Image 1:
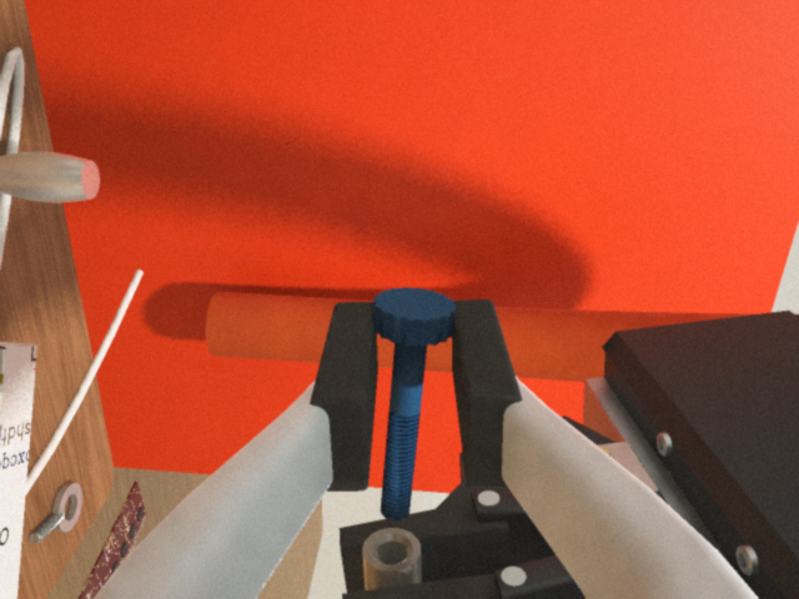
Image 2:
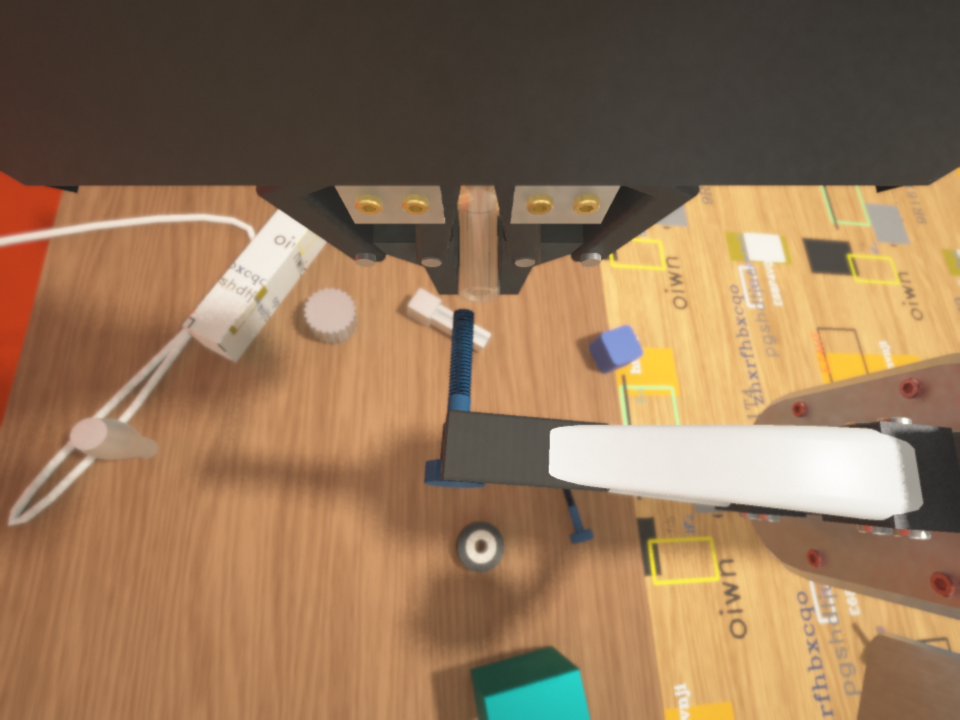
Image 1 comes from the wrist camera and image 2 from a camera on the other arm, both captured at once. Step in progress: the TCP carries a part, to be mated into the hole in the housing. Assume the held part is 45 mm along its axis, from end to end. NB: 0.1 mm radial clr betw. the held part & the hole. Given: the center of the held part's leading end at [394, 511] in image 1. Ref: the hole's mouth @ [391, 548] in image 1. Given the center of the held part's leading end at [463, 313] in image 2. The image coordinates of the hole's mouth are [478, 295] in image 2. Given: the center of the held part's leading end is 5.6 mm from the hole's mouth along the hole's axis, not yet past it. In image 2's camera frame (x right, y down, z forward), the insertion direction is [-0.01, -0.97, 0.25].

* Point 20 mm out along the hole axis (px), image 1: [388, 466]
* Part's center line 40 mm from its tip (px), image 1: [412, 326]
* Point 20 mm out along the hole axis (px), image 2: [479, 366]
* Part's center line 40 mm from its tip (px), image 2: [455, 464]
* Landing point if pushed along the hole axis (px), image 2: [463, 293]
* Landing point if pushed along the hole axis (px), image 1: [395, 533]

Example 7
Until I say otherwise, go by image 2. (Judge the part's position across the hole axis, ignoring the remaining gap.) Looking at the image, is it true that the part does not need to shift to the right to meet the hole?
No

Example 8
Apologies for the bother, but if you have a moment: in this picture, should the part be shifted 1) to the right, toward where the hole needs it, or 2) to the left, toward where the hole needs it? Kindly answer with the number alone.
1

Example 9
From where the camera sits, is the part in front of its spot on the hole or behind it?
in front

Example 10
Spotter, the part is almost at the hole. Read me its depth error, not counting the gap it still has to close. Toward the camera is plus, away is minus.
+1 mm

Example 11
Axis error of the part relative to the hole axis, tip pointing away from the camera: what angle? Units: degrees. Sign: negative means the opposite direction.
6

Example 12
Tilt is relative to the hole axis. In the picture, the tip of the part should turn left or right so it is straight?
left

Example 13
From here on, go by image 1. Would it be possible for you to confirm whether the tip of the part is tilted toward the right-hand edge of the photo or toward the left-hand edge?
It is tilted toward the left-hand edge.

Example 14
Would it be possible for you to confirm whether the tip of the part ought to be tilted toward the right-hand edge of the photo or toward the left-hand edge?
It ought to be tilted toward the right-hand edge.
